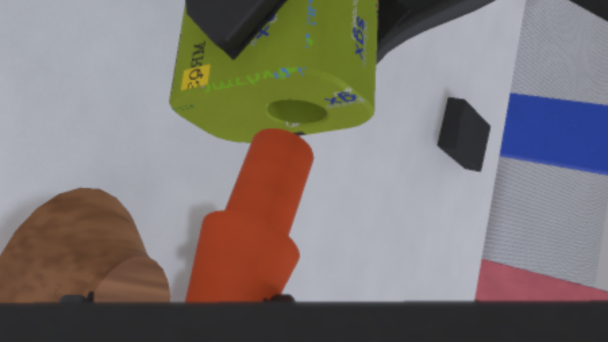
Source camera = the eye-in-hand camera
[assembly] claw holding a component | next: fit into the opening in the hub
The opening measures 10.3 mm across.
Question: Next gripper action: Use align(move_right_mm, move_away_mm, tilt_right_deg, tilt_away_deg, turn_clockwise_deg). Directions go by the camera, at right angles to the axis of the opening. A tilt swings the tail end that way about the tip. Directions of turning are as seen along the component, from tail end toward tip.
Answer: align(1.6, 13.0, 12, 13, 0)
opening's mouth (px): (296, 113)
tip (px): (283, 147)
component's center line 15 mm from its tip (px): (253, 229)
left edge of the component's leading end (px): (254, 139)
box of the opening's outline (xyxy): [266, 100, 326, 125]
